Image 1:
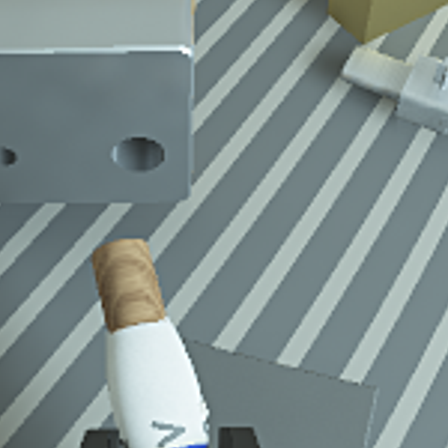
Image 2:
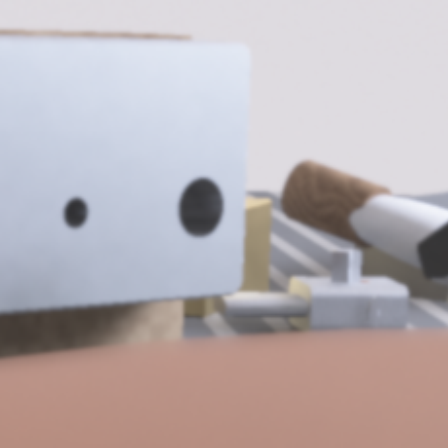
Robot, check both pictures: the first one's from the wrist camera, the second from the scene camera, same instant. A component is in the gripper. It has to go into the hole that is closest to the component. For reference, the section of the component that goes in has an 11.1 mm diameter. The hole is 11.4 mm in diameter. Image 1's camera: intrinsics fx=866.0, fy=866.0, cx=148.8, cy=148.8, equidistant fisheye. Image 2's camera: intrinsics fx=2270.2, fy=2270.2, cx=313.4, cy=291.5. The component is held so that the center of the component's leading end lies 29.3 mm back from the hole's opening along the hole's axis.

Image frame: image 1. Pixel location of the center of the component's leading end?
(119, 250)
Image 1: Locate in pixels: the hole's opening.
(138, 155)
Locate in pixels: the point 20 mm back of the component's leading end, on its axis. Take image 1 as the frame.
(143, 350)
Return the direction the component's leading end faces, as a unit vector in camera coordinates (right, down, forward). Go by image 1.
[-0.23, -0.85, 0.47]
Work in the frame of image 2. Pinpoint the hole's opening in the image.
(201, 207)
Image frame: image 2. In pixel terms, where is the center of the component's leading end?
(298, 189)
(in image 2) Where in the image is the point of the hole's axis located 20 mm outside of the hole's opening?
(274, 217)
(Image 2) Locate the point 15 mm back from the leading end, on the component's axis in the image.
(368, 215)
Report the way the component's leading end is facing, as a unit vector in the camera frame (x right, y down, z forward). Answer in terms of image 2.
[-0.81, -0.32, 0.49]
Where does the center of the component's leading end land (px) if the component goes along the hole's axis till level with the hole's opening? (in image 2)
(189, 175)
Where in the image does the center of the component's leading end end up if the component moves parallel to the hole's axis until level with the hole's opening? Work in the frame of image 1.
(122, 136)
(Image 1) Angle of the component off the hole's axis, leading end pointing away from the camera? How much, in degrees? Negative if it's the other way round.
-13
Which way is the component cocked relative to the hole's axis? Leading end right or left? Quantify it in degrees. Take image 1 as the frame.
14° left
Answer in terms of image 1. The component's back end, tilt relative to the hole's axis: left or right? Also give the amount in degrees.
14° right
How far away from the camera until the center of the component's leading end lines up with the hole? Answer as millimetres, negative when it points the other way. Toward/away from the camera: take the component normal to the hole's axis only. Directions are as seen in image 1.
5.9
